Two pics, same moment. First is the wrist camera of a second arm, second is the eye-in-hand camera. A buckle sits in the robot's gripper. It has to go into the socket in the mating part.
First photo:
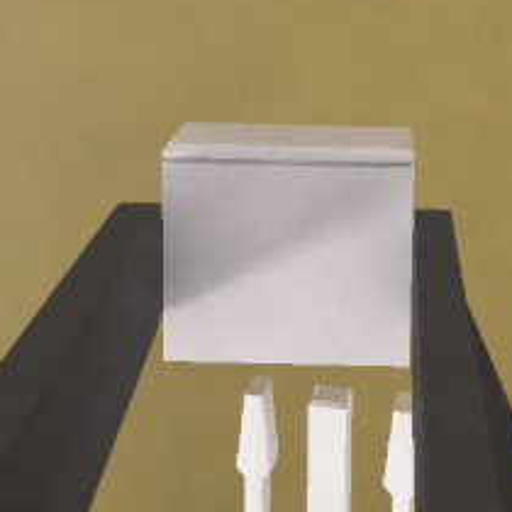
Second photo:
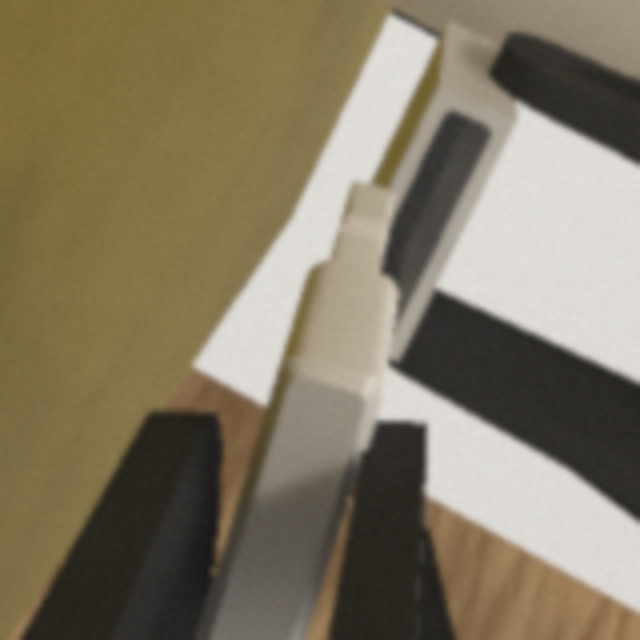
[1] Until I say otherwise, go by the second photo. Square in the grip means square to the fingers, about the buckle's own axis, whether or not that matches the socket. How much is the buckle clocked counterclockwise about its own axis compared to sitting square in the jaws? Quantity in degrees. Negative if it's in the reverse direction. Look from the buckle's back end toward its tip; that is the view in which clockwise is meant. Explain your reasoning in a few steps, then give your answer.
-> Across its tip, its midline runs from [320, 284] to [362, 296]
Square in the fingers, that would run from [319, 289] to [363, 291]
So it's rolled about 15° clockwise
=> -15

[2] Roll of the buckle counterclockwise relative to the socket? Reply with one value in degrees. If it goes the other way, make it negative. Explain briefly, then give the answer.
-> Across its tip, its midline runs from [320, 284] to [362, 296]
Matched to the socket, that would run from [321, 281] to [361, 299]
So it's rolled about 8° counterclockwise
=> 8

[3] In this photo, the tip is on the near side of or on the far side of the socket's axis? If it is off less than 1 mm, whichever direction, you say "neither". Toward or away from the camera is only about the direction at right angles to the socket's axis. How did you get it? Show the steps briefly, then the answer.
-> The second photo: tip at [341, 290], socket at [418, 226]
The first photo: tip at [330, 393], socket at [290, 341]
Let g be the gap along the axis, d the offset away from the second photo's camera, and s the offset to the right in the second photo
s ≈ -6.3 mm
In the second photo it looks 6.9 mm out along the axis: 0.4 g + 0.92 d + 0.05 s = 6.9
In the first photo it looks 6.4 mm out along the axis: 0.85 g + 0.19 d + 0.49 s = 6.4
Solving: g = 10.4 mm, d = 3.3 mm
=> far side

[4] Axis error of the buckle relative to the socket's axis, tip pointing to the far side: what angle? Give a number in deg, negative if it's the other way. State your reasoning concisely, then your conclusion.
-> Tip at [341, 290]
30 mm back along its center line: [297, 471]
If it were straight, that would be at [297, 471]
The difference has a component of 0.8 px to the far side
At about 12.05 px/mm, that's 0.8 / 12.05 = 0.1 mm
Its back end leans asin(0.1 / 30) = 0° that way
=> 0
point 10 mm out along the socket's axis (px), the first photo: [289, 416]
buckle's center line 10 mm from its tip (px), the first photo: [329, 464]
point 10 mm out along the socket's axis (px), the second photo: [412, 268]
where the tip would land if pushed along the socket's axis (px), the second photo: [352, 245]
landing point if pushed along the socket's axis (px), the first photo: [332, 318]

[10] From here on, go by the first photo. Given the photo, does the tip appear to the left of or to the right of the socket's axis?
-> right
